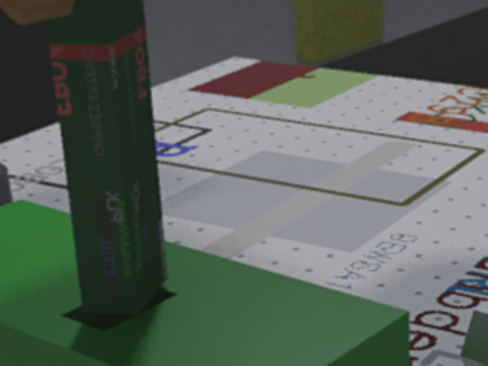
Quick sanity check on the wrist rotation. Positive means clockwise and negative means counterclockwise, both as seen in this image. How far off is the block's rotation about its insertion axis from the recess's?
-26°

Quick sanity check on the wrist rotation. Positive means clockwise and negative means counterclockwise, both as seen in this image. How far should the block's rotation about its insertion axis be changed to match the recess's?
26°

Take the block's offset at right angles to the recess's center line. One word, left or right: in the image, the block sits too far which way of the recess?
right

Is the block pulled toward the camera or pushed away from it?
pushed

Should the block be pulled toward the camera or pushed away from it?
pulled
